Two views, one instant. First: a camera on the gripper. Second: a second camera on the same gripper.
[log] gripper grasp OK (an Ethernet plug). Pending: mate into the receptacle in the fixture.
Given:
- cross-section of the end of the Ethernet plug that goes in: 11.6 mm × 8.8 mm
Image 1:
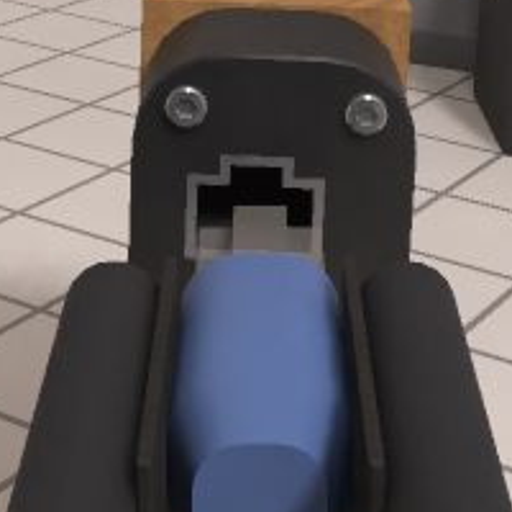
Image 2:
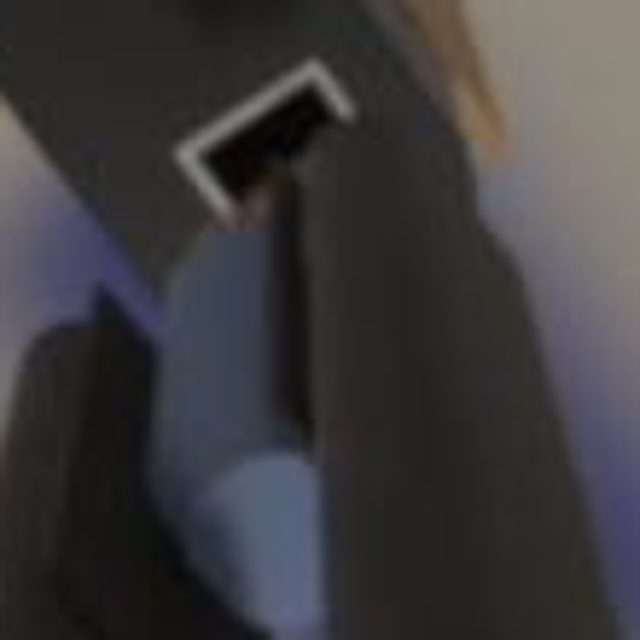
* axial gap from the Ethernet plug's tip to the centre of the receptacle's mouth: 12 mm
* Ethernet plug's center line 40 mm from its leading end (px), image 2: (280, 510)
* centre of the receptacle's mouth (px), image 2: (276, 148)
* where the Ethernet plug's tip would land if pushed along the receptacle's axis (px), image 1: (260, 211)
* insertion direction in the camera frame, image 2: [0.00, -0.21, 0.98]
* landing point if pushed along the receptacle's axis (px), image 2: (276, 160)

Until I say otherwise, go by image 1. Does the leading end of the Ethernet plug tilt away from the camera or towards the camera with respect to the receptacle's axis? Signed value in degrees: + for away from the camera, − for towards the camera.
0
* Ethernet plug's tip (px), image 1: (260, 259)
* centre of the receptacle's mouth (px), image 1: (254, 218)
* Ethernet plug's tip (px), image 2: (277, 222)
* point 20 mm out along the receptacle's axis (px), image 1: (253, 301)
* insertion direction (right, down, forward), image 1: [0.00, -0.21, 0.98]
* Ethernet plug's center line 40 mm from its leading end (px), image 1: (260, 486)
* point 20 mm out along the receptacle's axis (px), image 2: (277, 252)

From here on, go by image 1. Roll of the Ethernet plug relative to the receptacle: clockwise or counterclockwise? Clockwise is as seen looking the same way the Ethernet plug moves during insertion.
counterclockwise

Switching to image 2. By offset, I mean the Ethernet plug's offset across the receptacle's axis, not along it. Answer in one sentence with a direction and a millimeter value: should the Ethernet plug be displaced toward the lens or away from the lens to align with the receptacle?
It should be displaced 1 mm toward the lens.

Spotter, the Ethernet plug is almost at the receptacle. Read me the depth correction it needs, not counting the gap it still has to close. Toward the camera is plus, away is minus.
+1 mm
